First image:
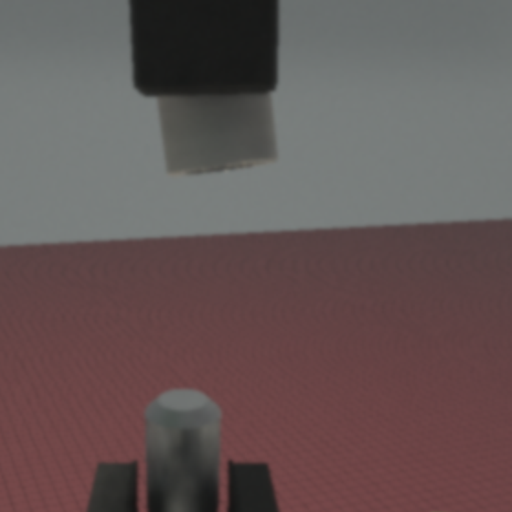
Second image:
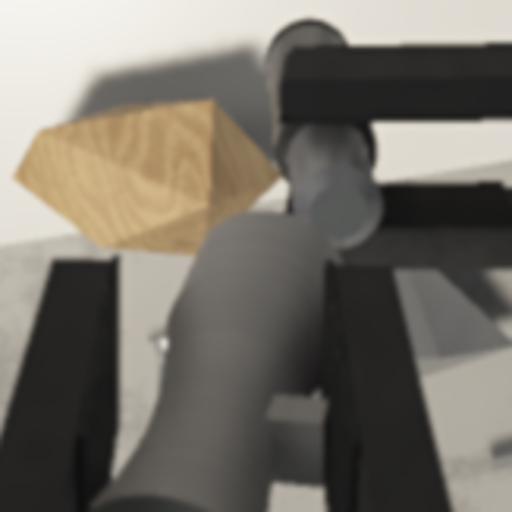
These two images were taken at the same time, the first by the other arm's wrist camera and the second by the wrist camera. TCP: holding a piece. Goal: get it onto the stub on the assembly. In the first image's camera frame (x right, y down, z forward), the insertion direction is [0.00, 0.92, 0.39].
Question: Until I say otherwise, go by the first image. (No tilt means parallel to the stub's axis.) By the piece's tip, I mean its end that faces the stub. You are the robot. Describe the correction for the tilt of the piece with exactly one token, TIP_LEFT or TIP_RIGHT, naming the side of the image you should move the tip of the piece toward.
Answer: TIP_LEFT
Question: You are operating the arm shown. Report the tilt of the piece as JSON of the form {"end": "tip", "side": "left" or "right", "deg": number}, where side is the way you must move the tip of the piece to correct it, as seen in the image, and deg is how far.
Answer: {"end": "tip", "side": "left", "deg": 8}
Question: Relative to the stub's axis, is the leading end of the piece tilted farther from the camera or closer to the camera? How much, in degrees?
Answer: Closer, 12°
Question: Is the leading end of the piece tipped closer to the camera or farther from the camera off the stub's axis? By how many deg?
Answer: Closer, 12°
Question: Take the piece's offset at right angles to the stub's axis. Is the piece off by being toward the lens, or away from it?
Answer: Away from the lens, 8.5 mm.
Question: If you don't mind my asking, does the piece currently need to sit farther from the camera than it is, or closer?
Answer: closer
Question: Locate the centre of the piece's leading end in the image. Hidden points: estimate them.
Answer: (222, 169)
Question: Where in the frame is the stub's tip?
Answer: (182, 399)
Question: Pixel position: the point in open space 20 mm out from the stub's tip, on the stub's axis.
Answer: (182, 255)
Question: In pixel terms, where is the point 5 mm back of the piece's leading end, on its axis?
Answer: (218, 129)
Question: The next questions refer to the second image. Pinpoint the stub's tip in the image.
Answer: (338, 212)
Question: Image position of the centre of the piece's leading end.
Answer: (270, 277)
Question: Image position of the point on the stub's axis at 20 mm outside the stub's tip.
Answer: (352, 284)
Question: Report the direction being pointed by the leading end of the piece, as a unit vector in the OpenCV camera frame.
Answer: [0.20, -0.40, 0.89]
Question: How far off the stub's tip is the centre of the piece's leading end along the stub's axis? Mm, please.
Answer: 29.2 mm
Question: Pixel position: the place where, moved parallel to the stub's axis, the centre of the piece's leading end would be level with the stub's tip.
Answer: (264, 172)
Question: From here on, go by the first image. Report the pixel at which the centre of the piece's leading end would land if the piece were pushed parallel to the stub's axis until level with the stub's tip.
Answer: (218, 374)
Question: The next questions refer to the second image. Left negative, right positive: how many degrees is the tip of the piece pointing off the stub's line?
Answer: 13°
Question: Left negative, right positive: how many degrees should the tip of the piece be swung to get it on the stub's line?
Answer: -13°
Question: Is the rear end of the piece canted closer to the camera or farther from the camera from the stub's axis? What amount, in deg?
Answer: Farther, 7°
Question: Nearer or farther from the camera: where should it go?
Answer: farther
